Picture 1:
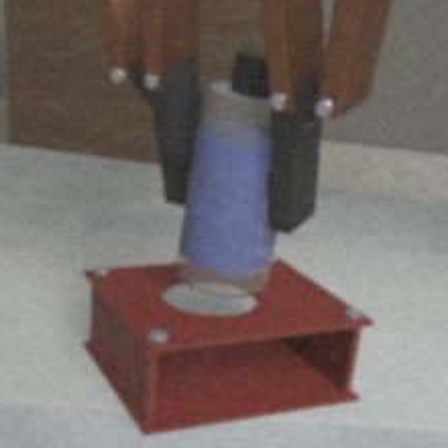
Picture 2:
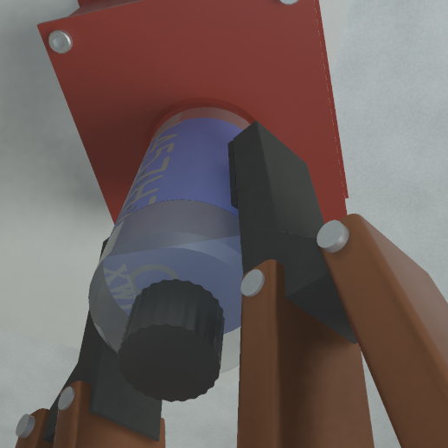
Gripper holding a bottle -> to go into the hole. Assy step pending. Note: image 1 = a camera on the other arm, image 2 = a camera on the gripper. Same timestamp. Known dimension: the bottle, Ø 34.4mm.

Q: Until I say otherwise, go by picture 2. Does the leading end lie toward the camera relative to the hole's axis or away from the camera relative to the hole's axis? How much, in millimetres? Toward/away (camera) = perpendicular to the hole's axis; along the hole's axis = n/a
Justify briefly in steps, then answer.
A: Picture 2: leading end at [208, 162], hole at [206, 159]
Picture 1: leading end at [220, 279], hole at [210, 294]
Let g be the gap along the axis, d the offset away from picture 2's camera, and s the offset to the right in picture 2
s ≈ 0.7 mm
In picture 2 it looks 0.5 mm out along the axis: 0.5 g + 0.86 d = 0.5
In picture 1 it looks 5.9 mm out along the axis: 0.93 g + 0.03 d - 0.36 s = 5.9
Solving: g = 6.7 mm, d = -3.3 mm
Answer: Toward, 3.3 mm
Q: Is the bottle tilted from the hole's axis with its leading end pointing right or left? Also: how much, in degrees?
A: Left, 3°
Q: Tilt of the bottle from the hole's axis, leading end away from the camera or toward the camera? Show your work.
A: If it were straight, the bottle would be seen about 30° from end-on
It's seen about 25° from end-on
Its rear end leans 30 - 25 = 5° toward the camera, so its leading end points away from the camera
Answer: Away
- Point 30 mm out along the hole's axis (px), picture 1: [216, 217]
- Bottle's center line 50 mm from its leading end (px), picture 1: [245, 147]
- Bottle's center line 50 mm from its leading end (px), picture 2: [188, 261]
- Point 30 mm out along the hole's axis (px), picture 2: [187, 215]
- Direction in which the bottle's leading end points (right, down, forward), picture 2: [0.09, -0.47, 0.88]
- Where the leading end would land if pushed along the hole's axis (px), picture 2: [211, 151]
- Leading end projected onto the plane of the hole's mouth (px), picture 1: [218, 296]
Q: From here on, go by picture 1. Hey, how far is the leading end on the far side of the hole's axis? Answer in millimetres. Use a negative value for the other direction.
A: -0.9
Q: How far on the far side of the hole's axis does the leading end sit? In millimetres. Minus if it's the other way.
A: -0.9
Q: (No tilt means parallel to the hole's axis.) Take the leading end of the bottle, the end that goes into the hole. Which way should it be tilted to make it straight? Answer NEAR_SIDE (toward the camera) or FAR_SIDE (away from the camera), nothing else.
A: NEAR_SIDE
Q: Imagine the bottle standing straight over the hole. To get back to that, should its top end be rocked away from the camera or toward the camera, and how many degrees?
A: Away from the camera, 3 degrees.
